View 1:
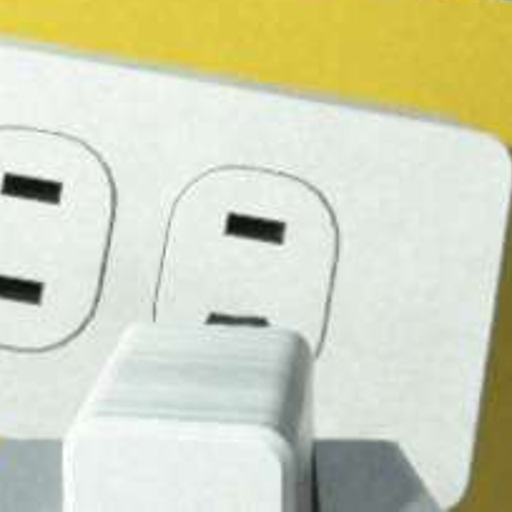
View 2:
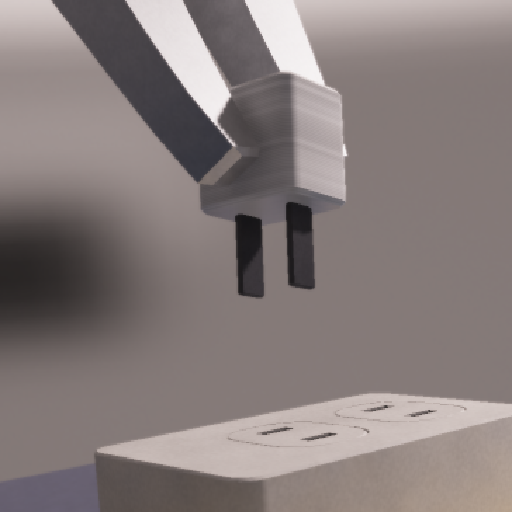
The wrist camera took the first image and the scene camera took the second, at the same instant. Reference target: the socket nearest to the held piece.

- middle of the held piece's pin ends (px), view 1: (238, 380)
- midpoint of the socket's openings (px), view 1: (246, 278)
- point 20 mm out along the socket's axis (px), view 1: (258, 316)
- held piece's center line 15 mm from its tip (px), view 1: (219, 443)
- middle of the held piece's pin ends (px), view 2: (276, 292)
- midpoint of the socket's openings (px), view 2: (296, 433)
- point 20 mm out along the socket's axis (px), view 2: (289, 331)
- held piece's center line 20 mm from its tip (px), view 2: (272, 190)
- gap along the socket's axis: 27.3 mm
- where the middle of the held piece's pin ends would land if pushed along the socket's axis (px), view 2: (285, 429)
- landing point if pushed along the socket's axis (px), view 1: (225, 317)
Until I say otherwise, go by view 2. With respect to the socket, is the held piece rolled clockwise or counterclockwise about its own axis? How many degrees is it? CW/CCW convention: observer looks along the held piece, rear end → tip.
10 deg counterclockwise
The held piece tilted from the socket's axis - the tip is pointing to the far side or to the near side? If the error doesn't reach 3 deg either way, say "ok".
near side
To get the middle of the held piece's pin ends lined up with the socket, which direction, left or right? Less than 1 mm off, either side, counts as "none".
right
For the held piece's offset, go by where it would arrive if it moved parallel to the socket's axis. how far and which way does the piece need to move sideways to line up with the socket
2.1 mm right
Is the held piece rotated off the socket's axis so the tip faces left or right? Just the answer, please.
left
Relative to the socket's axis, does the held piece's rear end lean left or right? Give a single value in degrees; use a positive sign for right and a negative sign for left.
+2
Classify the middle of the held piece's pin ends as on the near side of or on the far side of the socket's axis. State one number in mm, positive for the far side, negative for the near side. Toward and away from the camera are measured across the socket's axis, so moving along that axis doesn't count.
+5.2
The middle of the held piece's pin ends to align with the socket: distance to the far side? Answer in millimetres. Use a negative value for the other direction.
-5.2
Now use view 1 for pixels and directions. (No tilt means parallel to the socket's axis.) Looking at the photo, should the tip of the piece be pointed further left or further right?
It should be pointed further left.
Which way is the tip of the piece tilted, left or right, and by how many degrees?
Right, 11 degrees
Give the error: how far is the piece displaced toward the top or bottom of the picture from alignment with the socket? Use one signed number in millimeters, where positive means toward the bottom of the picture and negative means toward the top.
+4.9 mm
